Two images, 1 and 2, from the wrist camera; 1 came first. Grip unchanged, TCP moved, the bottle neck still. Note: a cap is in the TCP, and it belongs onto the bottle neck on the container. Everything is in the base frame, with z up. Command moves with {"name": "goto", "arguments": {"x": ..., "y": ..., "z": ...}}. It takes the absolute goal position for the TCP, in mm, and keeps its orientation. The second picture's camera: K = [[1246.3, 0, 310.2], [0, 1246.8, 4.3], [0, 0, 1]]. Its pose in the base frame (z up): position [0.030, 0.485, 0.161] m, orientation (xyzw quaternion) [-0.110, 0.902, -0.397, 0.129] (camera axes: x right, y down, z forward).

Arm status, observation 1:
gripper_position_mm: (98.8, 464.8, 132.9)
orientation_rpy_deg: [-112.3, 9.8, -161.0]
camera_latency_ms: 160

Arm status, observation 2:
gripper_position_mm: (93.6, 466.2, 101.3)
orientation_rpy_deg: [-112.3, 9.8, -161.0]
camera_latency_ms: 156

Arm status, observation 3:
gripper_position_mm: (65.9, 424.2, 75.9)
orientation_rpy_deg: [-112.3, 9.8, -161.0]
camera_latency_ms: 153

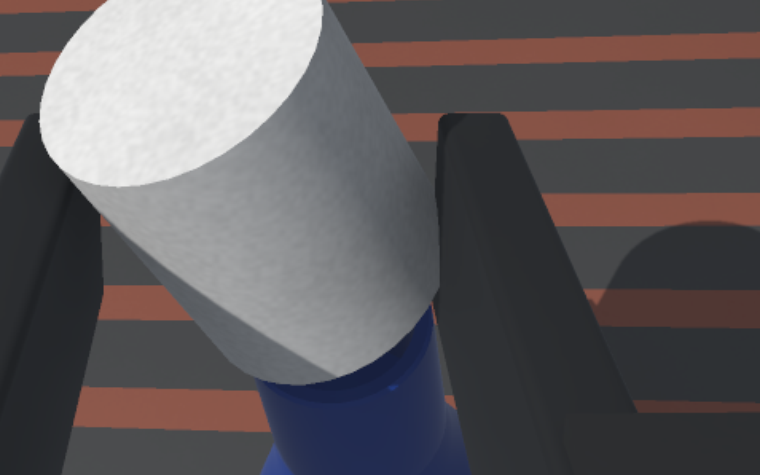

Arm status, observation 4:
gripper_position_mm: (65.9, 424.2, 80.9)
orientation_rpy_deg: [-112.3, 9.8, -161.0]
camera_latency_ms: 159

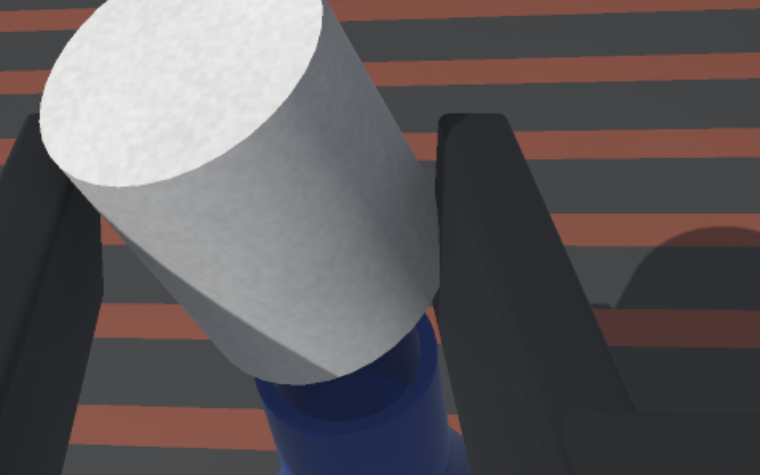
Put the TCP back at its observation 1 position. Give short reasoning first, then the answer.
Now at (65.9, 424.2, 80.9)
Move by (32.9, 40.6, 52.0)
x: 65.9 + 32.9 = 98.8
y: 424.2 + 40.6 = 464.8
z: 80.9 + 52.0 = 132.9
Answer: {"name": "goto", "arguments": {"x": 98.8, "y": 464.8, "z": 132.9}}

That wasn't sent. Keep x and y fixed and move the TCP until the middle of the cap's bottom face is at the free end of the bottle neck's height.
{"name": "goto", "arguments": {"x": 65.9, "y": 424.2, "z": 70.1}}
